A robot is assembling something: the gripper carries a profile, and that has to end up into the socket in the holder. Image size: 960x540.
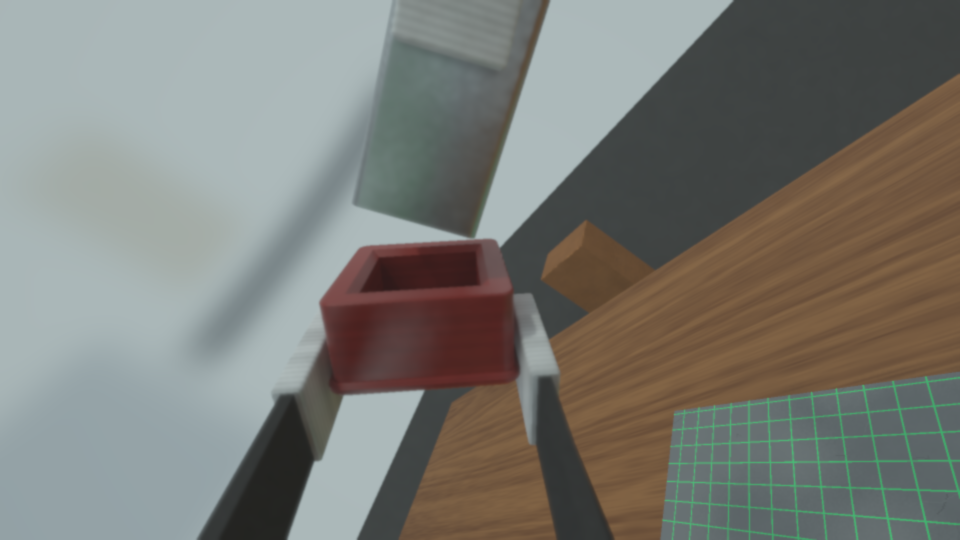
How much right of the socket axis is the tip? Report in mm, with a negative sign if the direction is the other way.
0.5
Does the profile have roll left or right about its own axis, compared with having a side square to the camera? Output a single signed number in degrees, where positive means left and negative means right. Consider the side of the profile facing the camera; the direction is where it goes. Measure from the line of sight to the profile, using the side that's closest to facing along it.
1
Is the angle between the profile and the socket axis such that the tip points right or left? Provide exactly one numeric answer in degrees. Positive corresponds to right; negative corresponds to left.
-19
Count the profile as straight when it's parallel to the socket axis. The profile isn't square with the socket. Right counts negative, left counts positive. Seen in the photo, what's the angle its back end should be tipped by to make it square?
19°
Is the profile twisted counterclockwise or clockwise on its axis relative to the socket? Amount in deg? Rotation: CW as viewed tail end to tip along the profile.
0 deg
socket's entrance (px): [423, 264]
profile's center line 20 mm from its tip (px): [439, 133]
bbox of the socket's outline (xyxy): [355, 245, 481, 290]
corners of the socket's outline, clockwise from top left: [378, 251], [475, 245], [481, 282], [355, 290]
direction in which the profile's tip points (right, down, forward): [-0.30, 0.90, 0.33]
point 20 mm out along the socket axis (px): [416, 193]
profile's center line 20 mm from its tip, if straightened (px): [411, 129]
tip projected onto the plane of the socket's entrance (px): [425, 263]
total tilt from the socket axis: 20 deg
